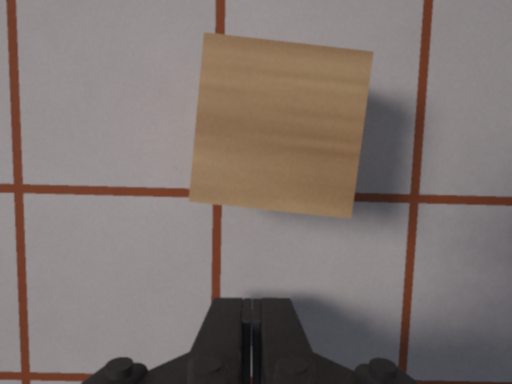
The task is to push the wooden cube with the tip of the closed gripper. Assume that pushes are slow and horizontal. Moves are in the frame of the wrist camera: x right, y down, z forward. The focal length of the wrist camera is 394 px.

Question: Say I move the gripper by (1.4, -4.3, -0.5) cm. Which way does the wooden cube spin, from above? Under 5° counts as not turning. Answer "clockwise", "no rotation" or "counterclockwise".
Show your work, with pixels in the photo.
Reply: The push goes from (251, 329) to (305, 168).
In the photo, it goes mostly up.
The center of mass is at (274, 131).
The push's line passes right of the center of mass.
Pushing up, right of the center of mass, turns it counterclockwise.
Answer: counterclockwise
